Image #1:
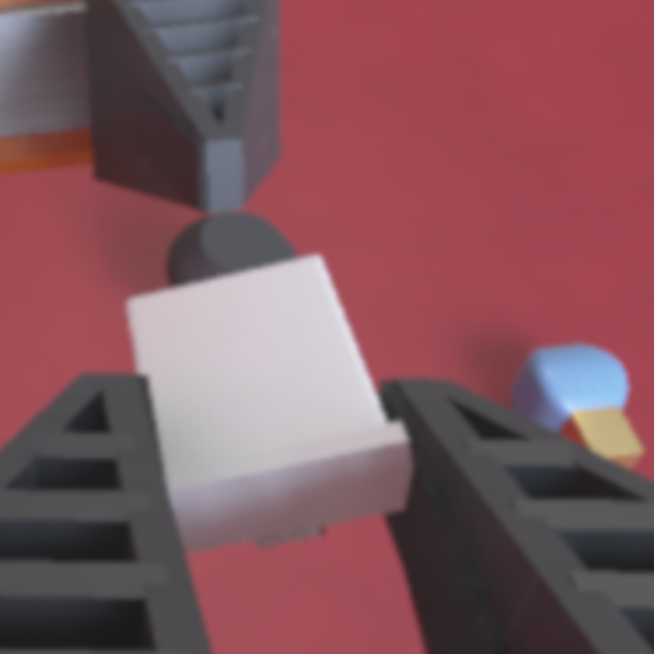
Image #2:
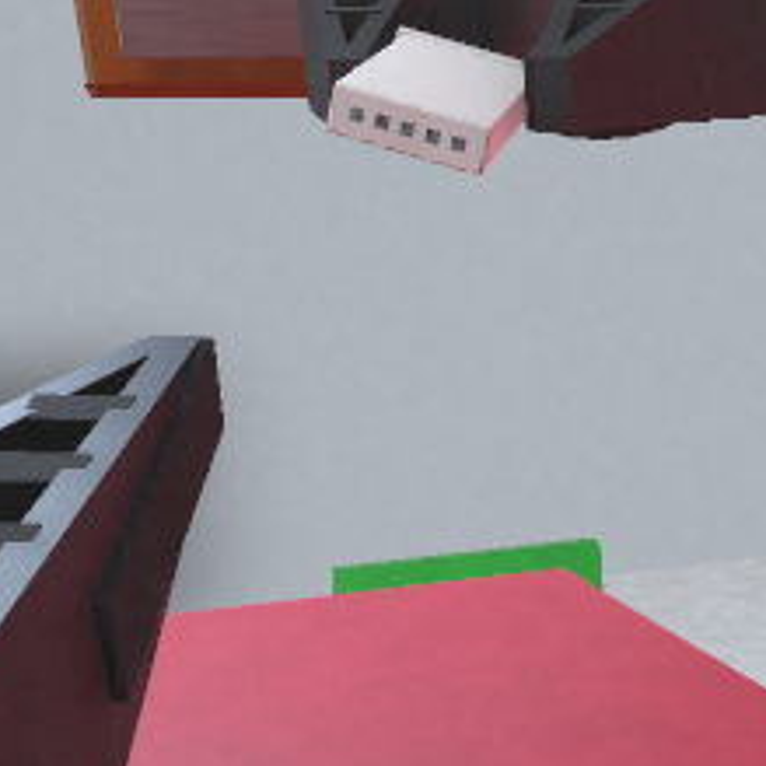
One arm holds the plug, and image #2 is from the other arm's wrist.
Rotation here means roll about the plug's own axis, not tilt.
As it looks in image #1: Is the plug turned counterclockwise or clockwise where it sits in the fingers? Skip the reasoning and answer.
counterclockwise
